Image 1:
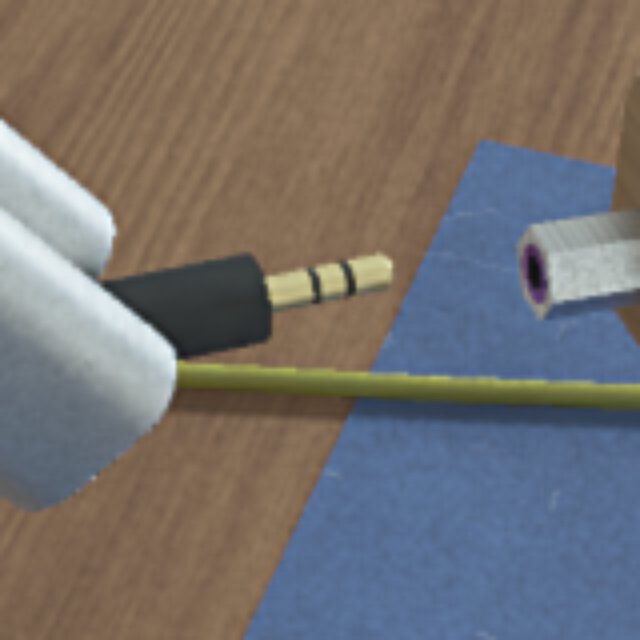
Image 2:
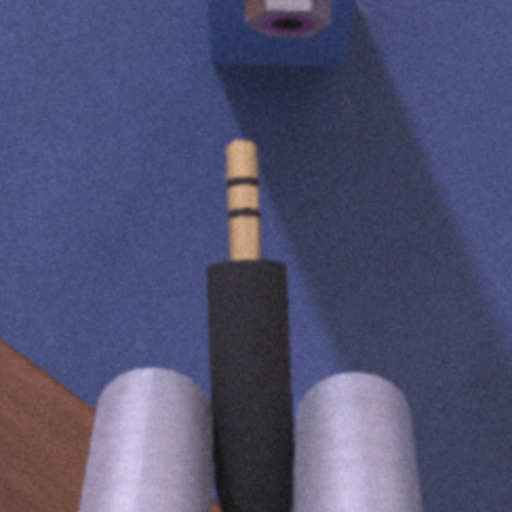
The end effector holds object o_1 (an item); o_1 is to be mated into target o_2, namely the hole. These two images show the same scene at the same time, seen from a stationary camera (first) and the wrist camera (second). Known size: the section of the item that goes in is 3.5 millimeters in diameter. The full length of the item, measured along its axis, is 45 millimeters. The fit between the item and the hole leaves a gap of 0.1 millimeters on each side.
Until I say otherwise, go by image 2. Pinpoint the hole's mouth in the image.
[287, 24]
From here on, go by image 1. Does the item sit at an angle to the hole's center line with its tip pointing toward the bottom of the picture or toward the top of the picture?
Up
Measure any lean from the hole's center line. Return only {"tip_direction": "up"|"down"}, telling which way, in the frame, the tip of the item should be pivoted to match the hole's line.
{"tip_direction": "down"}
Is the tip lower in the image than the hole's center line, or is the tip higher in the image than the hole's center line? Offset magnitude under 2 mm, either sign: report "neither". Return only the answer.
Higher
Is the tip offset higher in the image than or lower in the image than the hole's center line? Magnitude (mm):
Higher, 2.6 mm
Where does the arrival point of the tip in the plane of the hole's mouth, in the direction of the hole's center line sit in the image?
[515, 250]
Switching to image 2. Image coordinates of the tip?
[241, 143]
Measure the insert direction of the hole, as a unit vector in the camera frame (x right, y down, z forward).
[0.02, -1.00, 0.08]
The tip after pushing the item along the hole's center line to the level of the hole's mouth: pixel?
[243, 25]
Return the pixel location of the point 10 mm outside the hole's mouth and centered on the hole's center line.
[286, 112]
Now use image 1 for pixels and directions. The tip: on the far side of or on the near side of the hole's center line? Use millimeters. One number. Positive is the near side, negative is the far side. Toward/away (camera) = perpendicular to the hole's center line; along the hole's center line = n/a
-4.2
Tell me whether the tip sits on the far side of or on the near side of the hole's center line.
Far side
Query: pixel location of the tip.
[388, 270]
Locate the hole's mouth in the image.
[535, 273]
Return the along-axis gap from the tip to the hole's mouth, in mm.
13.5 mm
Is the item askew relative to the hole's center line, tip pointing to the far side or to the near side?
Far side
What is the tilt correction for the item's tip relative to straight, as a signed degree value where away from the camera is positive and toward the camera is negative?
-3°
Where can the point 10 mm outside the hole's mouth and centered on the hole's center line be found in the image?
[439, 289]
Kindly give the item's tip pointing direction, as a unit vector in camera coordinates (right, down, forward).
[0.94, -0.17, 0.29]
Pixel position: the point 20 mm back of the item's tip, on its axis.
[197, 309]
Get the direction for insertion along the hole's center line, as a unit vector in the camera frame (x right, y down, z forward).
[0.96, -0.14, 0.24]
